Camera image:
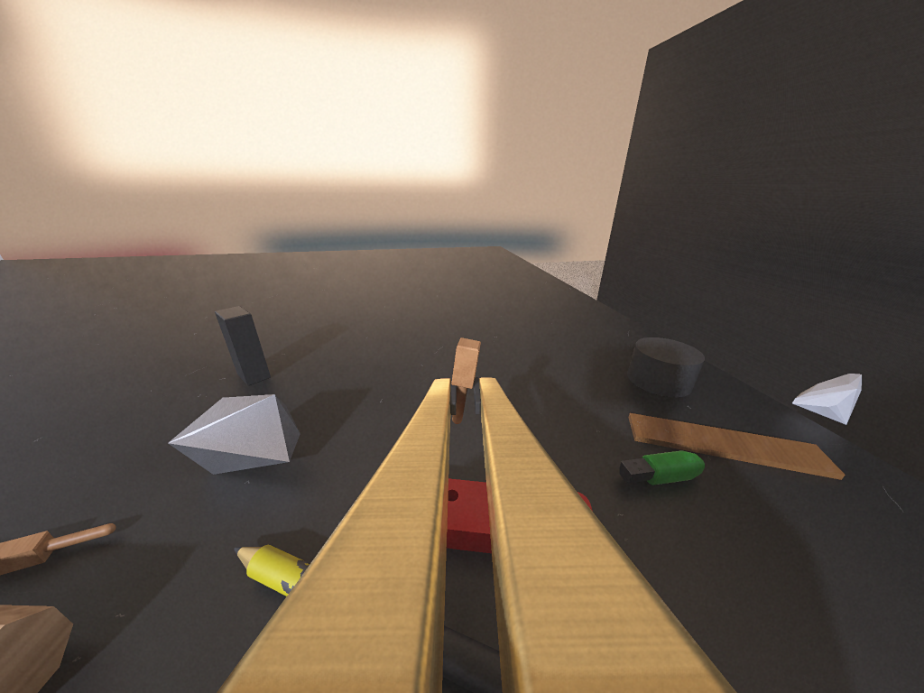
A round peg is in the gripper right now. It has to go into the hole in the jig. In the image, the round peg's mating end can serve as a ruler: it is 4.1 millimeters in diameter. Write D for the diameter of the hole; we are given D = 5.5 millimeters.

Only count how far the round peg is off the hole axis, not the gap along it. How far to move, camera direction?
11.0 mm toward the camera.
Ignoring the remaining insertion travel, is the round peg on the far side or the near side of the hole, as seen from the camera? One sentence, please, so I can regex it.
It is on the far side.
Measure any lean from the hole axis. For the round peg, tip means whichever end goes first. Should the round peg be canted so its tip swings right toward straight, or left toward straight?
Right
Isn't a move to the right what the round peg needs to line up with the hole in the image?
No
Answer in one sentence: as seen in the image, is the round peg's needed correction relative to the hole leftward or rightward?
Its needed correction is leftward.
